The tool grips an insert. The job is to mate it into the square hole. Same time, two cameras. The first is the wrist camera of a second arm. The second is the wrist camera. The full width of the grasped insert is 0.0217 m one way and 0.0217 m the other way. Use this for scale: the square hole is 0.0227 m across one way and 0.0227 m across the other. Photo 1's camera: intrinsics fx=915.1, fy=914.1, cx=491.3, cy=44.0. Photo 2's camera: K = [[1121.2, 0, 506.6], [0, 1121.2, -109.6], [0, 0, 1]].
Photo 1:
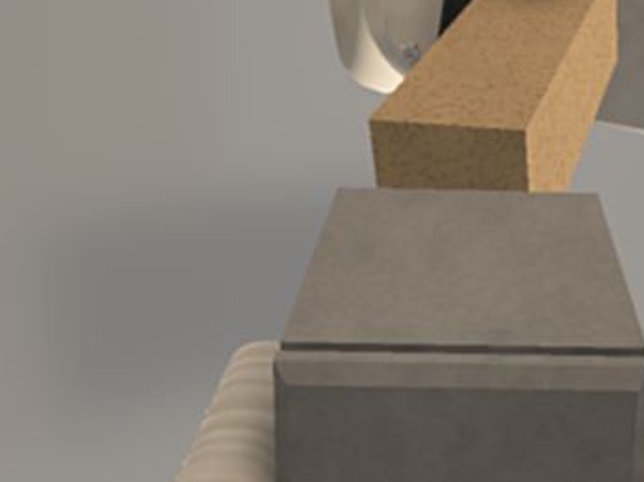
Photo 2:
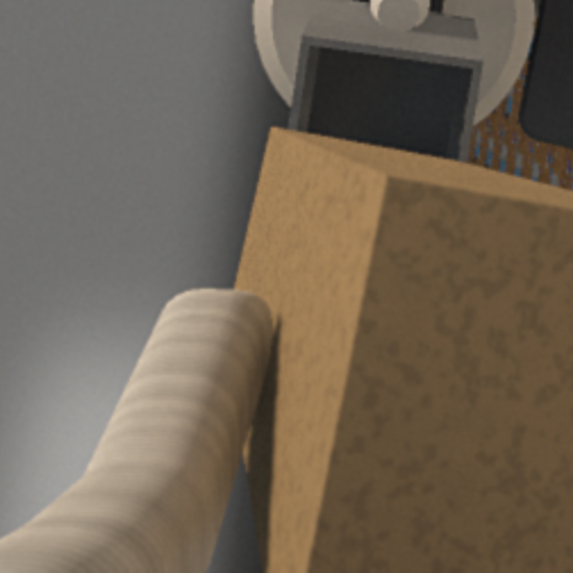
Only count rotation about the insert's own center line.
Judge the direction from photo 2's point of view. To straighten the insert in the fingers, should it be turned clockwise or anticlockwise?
anticlockwise

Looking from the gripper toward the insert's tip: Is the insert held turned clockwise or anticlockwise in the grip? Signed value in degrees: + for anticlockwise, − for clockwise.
-9

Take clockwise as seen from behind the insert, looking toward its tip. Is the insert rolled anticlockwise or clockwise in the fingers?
clockwise

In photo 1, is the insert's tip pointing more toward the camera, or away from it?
toward
